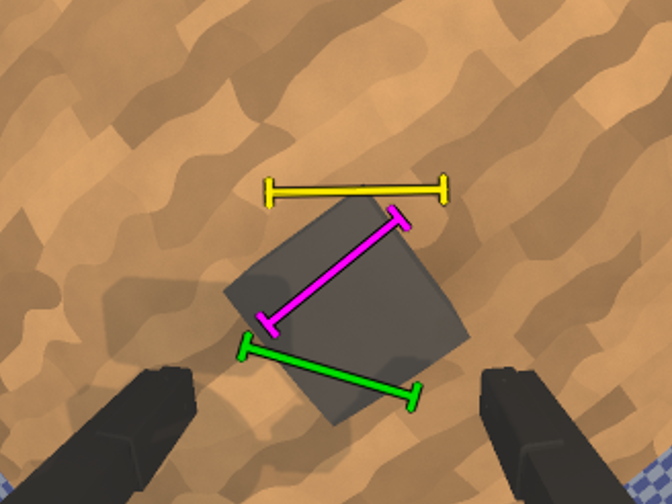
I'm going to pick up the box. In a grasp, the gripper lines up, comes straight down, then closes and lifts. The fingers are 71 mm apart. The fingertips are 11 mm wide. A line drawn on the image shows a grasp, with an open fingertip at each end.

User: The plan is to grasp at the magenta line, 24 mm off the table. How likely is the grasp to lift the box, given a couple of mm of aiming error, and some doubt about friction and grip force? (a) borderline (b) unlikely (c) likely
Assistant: c
